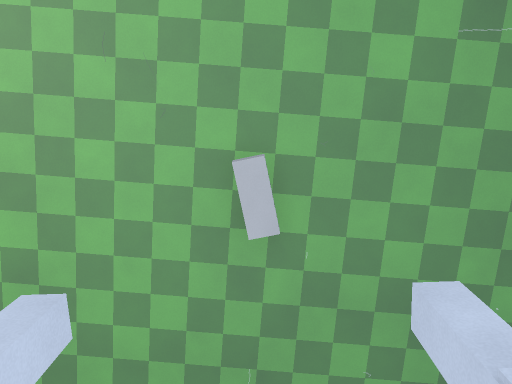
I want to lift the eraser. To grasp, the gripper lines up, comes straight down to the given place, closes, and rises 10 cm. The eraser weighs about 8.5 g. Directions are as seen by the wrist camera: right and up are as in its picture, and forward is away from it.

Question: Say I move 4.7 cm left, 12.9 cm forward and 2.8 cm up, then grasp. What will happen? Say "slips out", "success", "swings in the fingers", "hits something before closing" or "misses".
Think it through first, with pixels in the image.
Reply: Open fingertips: [88, 208] and [256, 202]
Their height above the table: 0.8 cm
Way in: a finger hits the eraser at [271, 192].
Answer: hits something before closing

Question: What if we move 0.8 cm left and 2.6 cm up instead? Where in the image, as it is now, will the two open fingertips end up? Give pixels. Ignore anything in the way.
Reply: [45, 229] and [383, 217]

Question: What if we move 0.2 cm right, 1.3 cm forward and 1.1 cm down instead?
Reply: [94, 334] and [403, 325]
